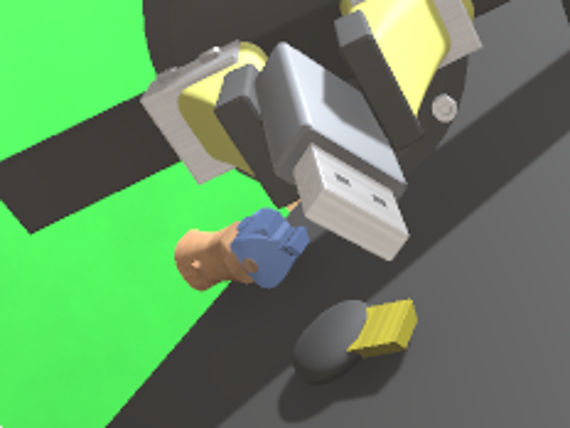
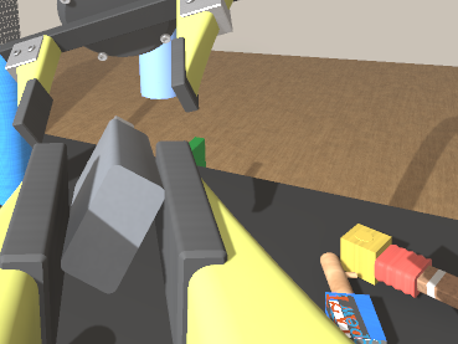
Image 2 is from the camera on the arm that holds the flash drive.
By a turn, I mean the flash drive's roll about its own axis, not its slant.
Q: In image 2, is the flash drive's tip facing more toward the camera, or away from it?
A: away
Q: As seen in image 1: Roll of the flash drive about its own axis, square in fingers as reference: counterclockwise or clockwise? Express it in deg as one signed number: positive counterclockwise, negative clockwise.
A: 29
